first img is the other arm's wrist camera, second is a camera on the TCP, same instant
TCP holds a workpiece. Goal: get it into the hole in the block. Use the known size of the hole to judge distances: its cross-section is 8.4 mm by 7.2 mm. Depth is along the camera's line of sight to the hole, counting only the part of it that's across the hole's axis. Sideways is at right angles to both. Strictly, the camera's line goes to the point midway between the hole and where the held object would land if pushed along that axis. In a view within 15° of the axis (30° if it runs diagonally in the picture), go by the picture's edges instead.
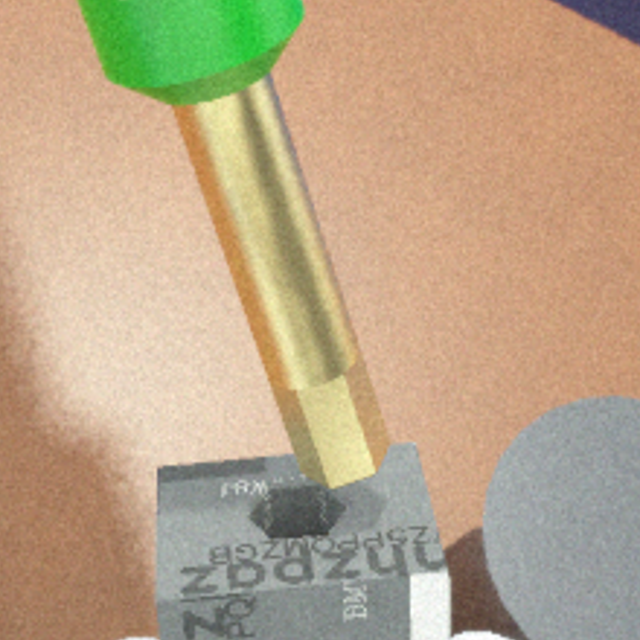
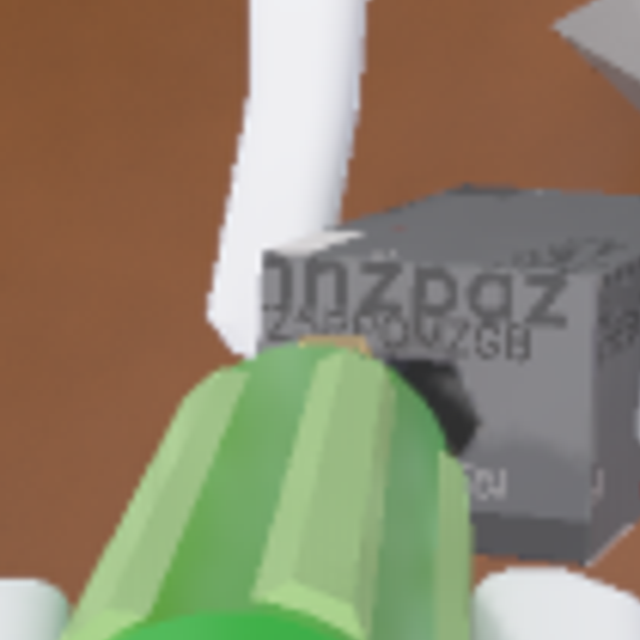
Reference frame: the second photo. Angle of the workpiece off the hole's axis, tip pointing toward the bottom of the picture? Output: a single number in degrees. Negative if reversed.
-7
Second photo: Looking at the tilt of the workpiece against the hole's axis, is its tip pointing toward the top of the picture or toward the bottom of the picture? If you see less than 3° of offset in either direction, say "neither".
up
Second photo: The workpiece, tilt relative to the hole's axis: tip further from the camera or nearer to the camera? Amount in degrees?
further, 12°
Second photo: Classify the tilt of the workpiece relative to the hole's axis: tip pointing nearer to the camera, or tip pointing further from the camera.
further
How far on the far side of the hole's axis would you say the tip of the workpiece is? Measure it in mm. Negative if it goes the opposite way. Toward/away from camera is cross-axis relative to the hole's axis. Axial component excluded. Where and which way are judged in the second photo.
2
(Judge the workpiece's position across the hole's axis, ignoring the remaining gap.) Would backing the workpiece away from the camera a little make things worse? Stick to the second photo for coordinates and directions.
Yes
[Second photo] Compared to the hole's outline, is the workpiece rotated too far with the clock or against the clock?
against
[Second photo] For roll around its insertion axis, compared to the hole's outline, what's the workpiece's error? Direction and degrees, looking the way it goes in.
Counterclockwise 4°
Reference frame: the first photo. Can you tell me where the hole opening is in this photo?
(296, 507)
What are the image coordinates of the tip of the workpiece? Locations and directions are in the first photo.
(347, 463)
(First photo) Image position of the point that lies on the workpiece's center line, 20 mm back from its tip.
(276, 252)
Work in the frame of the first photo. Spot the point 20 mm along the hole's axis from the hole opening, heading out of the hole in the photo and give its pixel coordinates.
(283, 293)
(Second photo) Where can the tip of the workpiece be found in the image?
(333, 388)
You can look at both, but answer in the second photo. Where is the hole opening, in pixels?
(417, 418)
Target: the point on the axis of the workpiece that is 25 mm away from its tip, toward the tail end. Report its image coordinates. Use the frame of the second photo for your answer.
(319, 450)
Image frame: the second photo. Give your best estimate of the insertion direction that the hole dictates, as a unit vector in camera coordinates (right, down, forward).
[0.26, 0.13, 0.96]
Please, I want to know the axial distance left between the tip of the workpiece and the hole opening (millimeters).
5 mm
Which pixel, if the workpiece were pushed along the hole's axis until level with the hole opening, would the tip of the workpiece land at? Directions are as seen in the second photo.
(355, 377)
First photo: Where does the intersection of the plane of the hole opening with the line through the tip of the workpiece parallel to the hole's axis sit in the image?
(350, 519)
